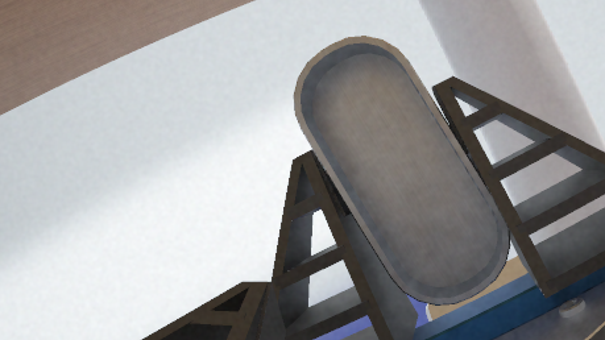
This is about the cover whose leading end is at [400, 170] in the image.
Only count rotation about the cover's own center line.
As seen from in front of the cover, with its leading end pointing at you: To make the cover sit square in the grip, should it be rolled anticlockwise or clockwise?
Clockwise
